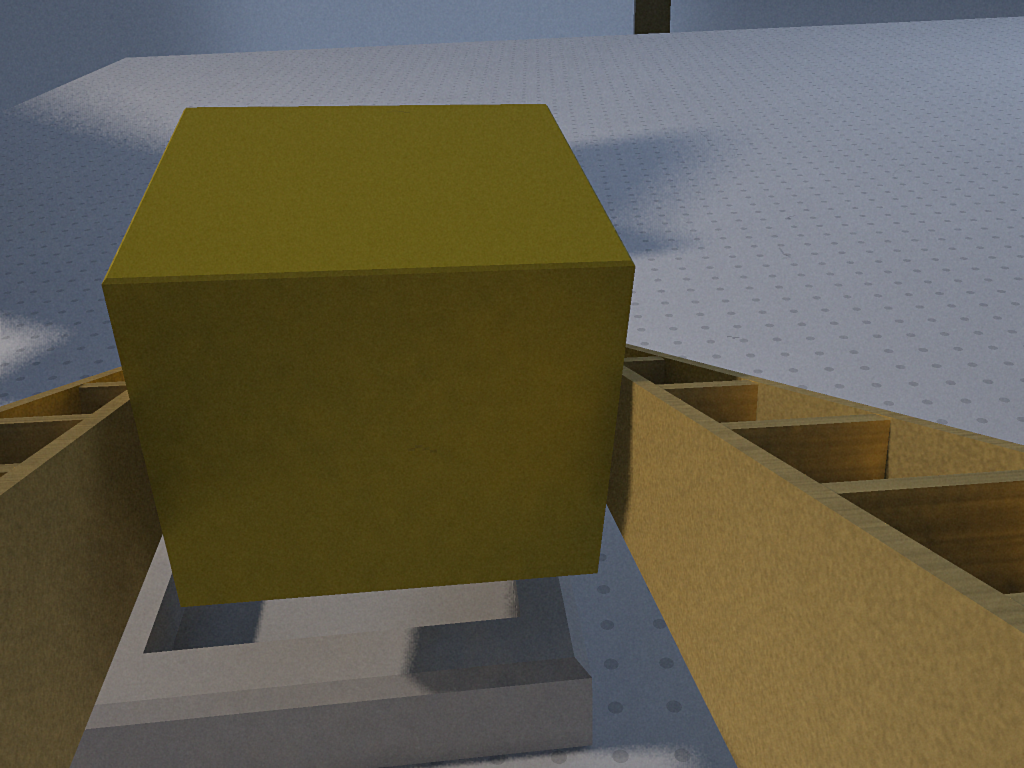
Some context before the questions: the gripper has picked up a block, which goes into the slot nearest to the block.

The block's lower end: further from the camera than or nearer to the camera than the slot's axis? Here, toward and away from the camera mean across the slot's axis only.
nearer

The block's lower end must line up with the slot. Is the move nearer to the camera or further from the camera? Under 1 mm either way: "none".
further

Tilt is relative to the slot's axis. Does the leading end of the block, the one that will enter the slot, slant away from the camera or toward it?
away

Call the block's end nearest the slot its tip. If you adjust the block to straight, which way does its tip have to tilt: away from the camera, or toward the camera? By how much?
Toward the camera, 7 degrees

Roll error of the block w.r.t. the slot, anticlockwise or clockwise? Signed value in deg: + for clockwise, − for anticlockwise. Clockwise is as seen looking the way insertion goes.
-3

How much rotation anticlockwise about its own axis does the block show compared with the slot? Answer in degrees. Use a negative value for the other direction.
3
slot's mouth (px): x=347, y=521
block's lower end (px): x=389, y=461
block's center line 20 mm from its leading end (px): x=382, y=340
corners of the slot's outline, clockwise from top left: x=216, y=449, x=494, y=425, x=520, y=616, x=142, y=653
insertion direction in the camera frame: [0.05, 0.88, 0.48]
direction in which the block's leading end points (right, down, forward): [-0.03, 0.83, 0.56]
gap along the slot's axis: 15.5 mm
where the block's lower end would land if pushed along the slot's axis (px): x=400, y=548
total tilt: 7°
